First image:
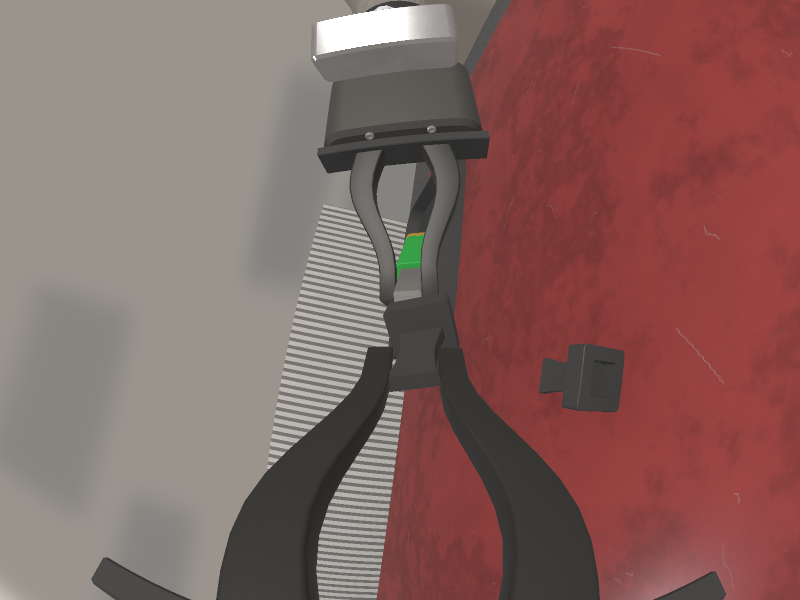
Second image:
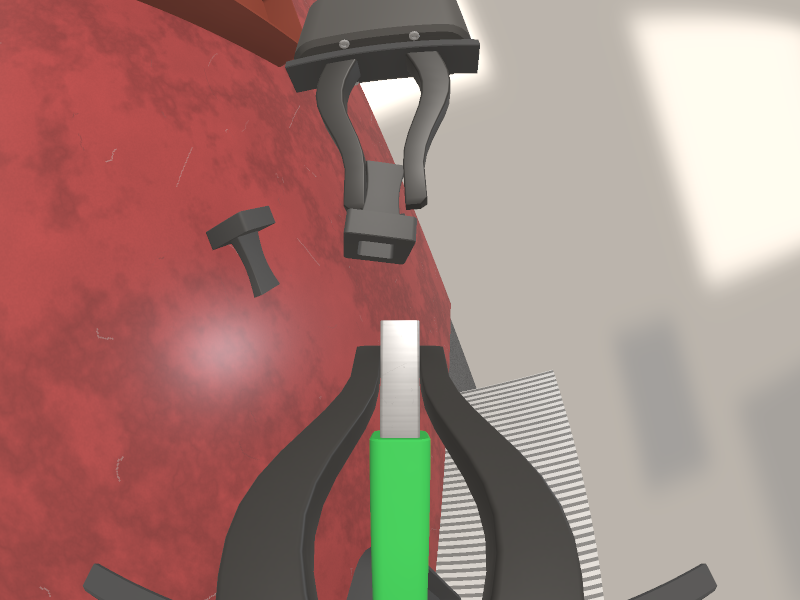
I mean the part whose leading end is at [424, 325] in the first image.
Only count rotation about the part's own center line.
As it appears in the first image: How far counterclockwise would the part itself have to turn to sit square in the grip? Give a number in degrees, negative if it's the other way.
-15
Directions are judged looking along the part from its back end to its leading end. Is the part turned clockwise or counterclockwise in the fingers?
counterclockwise
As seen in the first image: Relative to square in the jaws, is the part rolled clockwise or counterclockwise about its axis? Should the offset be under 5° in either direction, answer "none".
counterclockwise
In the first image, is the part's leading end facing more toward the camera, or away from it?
away
